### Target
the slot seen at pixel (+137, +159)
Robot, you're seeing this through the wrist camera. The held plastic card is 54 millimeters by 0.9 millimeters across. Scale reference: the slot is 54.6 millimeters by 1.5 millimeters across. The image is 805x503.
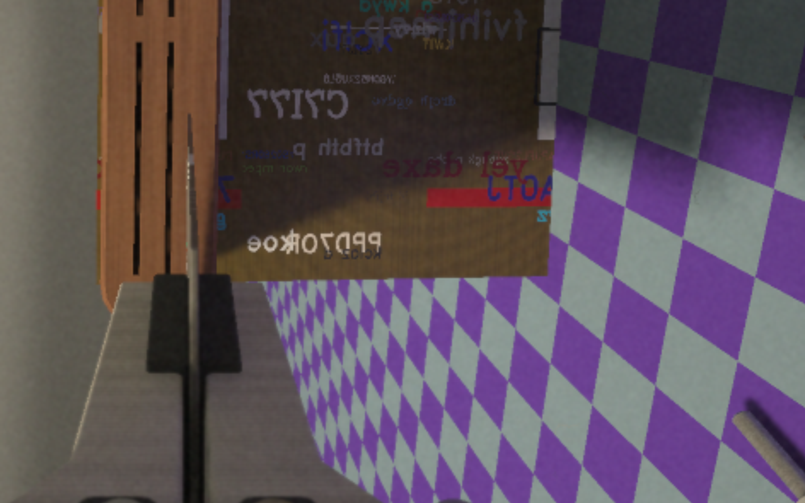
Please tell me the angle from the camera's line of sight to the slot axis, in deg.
10.0
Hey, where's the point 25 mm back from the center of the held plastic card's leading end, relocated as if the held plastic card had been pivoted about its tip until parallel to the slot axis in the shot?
x=202, y=262
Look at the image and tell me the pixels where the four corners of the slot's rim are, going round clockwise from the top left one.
x=135, y=45, x=142, y=45, x=139, y=271, x=133, y=271
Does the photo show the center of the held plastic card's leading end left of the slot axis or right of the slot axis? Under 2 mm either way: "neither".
Right
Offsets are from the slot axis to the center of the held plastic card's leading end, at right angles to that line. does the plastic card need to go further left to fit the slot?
yes
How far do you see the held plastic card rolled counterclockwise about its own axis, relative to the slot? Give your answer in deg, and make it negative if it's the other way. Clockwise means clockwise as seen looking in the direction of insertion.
1.1
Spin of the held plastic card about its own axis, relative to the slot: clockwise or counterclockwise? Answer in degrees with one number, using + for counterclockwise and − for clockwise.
1.1
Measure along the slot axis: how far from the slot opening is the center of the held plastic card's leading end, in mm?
Hard to tell from nearly end-on: roughly 0 to 5 mm. A look from the side would help.
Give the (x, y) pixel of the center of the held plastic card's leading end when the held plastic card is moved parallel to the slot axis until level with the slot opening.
x=187, y=225
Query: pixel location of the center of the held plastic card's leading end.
x=189, y=228
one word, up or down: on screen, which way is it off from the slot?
down
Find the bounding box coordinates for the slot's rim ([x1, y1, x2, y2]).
[133, 45, 142, 271]
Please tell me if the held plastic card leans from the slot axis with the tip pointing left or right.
Right
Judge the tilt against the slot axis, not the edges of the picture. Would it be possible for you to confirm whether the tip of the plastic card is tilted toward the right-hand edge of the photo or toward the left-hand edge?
It is tilted toward the right-hand edge.
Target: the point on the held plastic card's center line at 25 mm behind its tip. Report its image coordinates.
x=189, y=270
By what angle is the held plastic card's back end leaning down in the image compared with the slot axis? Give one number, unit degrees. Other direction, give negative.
3.5
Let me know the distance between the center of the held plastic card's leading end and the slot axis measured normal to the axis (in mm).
19.6
